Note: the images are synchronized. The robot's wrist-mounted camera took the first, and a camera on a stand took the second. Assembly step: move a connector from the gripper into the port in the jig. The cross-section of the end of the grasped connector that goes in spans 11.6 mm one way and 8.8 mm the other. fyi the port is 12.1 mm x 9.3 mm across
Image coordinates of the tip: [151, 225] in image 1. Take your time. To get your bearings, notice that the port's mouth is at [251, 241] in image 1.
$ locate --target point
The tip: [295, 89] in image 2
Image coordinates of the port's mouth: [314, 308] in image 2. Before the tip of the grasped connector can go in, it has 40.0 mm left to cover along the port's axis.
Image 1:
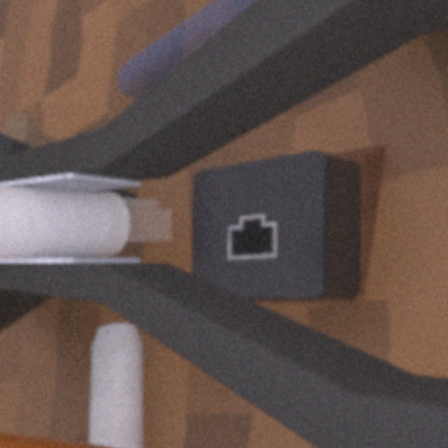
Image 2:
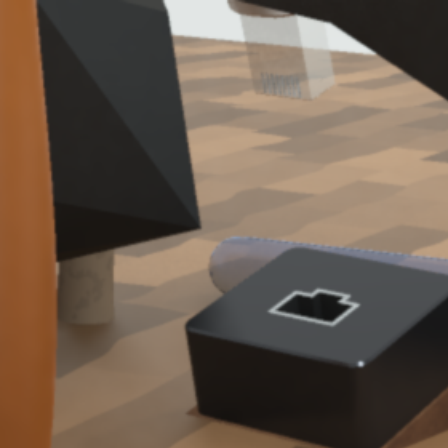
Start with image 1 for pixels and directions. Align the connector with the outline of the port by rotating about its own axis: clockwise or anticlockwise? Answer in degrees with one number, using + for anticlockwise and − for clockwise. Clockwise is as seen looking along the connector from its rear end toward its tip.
2

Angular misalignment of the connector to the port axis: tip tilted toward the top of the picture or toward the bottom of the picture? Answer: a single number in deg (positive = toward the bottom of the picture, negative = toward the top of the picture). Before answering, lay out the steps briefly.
Tip at [151, 225]
30 mm back along its center line: [45, 224]
If it were straight, that would be at [47, 212]
The difference has a component of 11.8 px toward the bottom of the picture
At about 5.23 px/mm, that's 11.8 / 5.23 = 2.3 mm
Its rear end leans asin(2.3 / 30) = 4° that way, so its tip points toward the top of the picture
So: -4

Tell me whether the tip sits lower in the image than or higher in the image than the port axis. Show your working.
Tip at [151, 225], port at [251, 241]
Gap along the axis ≈ 40.0 mm
Pushed straight in, it lands at [255, 239]
Its miss has a component of 2.6 px toward the top of the picture
Scale that way ≈ 3.97 px/mm
Offset = 2.6 / 3.97 = 0.7 mm
So: Higher

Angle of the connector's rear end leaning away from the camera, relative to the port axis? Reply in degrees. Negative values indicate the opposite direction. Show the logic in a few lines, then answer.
If it were straight, the connector would be seen about 41° from end-on
It's seen about 42° from end-on
Its rear end leans 42 - 41 = 1° further from the camera, so its tip points nearer to the camera
So: 1

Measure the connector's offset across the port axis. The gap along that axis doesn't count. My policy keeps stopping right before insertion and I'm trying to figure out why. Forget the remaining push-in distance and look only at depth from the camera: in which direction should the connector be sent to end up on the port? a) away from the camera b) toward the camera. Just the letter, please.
a

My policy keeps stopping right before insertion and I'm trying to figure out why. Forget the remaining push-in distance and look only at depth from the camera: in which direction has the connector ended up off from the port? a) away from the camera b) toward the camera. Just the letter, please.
b
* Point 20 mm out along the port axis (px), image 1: [203, 235]
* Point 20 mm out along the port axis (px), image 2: [301, 202]
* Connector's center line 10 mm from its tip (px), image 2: [284, 31]
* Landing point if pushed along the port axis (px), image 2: [320, 308]
